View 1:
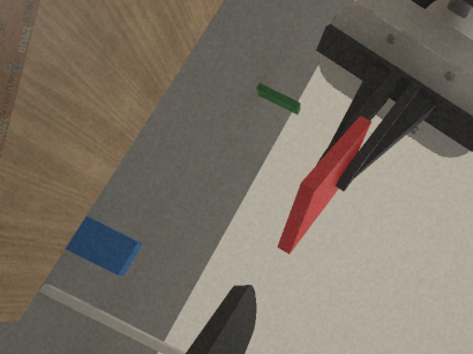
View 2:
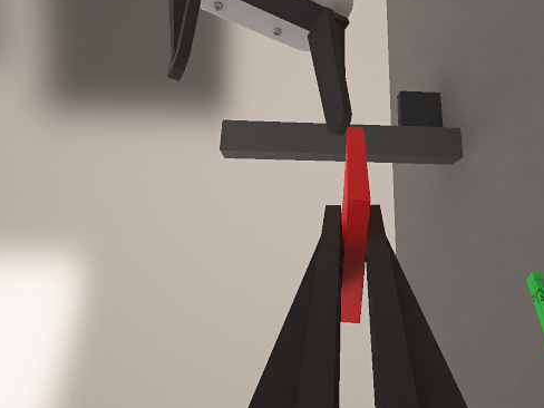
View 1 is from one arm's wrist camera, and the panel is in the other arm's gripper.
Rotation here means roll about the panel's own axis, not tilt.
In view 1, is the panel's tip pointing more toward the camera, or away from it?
Toward
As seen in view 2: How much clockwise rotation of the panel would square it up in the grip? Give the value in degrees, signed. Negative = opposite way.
-5
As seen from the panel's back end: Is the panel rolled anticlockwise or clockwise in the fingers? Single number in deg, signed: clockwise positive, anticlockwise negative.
+5
